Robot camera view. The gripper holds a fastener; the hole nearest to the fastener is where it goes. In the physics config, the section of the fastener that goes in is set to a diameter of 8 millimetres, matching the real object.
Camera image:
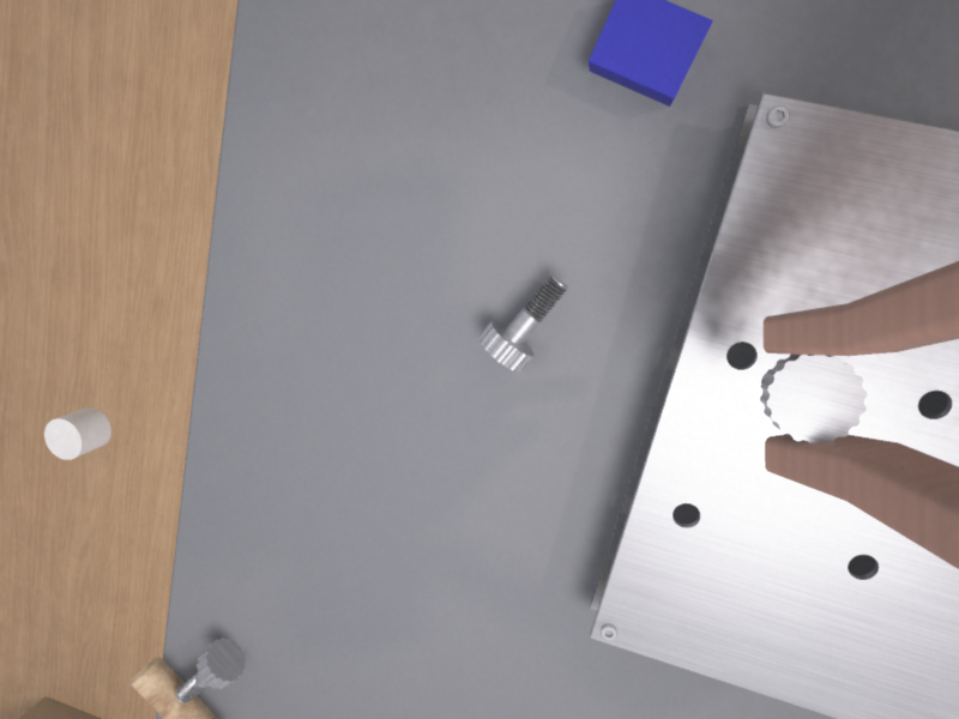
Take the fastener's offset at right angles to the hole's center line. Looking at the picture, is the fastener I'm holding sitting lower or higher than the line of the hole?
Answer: lower
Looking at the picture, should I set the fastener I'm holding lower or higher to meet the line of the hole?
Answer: higher
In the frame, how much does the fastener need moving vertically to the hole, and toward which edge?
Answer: 1 mm, toward the top edge
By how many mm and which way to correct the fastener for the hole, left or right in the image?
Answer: 3 mm left
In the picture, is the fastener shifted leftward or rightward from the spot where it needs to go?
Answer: It's shifted rightward.
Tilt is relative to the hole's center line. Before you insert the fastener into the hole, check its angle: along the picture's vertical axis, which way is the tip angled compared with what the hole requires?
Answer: Down
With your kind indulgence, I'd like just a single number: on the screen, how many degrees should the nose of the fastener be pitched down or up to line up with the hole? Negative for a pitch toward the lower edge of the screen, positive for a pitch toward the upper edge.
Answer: +9°
